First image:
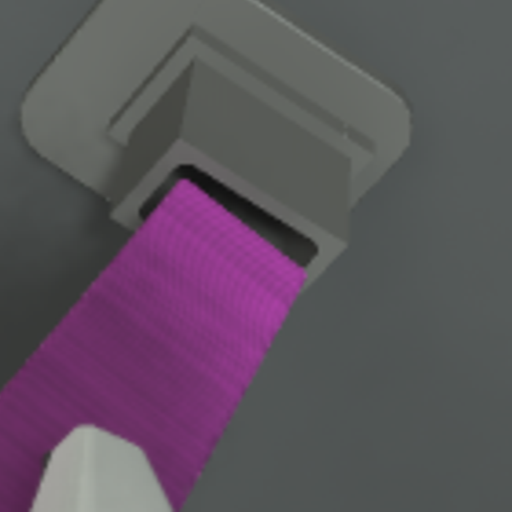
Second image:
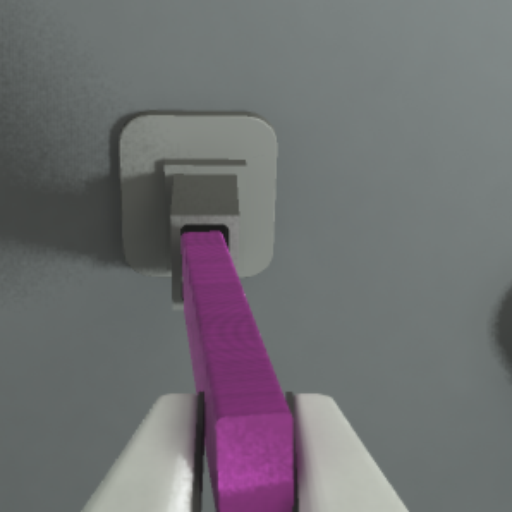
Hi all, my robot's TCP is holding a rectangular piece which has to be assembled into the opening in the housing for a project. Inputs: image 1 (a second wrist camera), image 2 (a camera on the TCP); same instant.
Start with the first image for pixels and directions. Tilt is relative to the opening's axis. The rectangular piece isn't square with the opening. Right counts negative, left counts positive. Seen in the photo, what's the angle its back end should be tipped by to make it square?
-11°
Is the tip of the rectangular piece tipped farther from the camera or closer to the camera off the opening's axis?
Farther
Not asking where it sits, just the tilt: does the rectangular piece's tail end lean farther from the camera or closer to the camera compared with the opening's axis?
Closer
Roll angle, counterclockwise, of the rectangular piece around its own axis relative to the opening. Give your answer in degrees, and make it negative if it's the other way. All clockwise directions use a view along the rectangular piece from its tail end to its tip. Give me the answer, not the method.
1
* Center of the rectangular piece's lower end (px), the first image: (224, 251)
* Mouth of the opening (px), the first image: (228, 231)
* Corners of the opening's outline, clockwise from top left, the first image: (183, 158), (324, 247), (272, 301), (132, 214)
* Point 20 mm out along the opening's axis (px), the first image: (213, 343)
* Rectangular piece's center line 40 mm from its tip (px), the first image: (111, 416)
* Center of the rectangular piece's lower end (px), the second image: (203, 274)
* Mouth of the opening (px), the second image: (204, 264)
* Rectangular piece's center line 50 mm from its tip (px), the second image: (230, 384)
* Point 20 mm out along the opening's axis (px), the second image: (204, 325)
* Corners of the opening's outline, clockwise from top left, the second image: (180, 223), (229, 224), (228, 303), (181, 303)
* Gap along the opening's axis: 3 mm
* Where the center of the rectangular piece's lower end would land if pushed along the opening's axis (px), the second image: (203, 264)
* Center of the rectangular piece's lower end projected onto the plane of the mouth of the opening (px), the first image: (226, 233)
